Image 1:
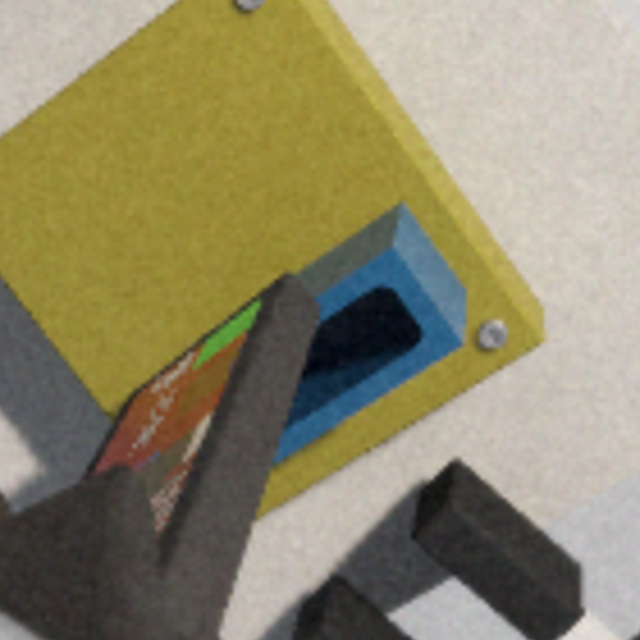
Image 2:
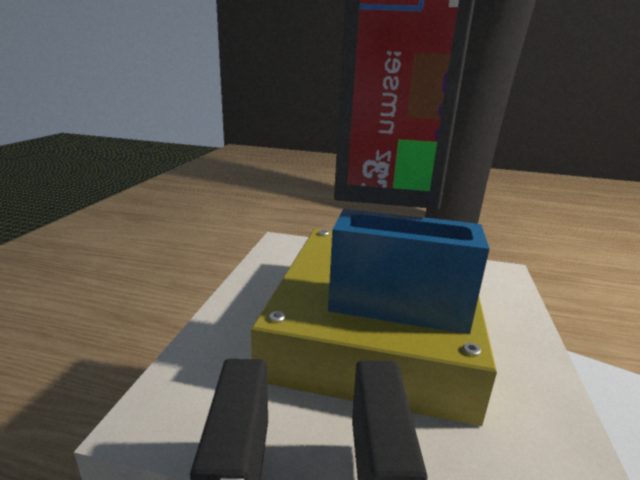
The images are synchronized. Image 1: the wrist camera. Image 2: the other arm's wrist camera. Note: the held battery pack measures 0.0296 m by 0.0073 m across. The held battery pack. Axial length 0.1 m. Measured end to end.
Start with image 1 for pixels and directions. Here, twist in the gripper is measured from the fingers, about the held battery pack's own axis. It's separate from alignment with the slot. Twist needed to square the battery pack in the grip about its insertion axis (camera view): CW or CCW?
CW

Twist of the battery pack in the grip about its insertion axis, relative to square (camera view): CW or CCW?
CCW

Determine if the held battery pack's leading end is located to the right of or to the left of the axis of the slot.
left

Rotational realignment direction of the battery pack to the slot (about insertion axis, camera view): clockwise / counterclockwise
clockwise

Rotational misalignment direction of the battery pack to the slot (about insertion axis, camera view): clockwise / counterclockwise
counterclockwise
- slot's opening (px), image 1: (308, 373)
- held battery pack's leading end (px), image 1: (222, 355)
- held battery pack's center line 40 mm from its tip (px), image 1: (172, 464)
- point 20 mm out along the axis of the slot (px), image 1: (293, 424)
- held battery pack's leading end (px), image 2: (386, 200)
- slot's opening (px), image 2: (409, 226)
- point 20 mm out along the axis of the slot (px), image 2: (419, 151)
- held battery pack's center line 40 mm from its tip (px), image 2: (403, 47)
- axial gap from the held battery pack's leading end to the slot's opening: 3.4 mm
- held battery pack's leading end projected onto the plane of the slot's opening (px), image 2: (384, 211)
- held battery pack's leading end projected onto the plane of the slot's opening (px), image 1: (225, 348)
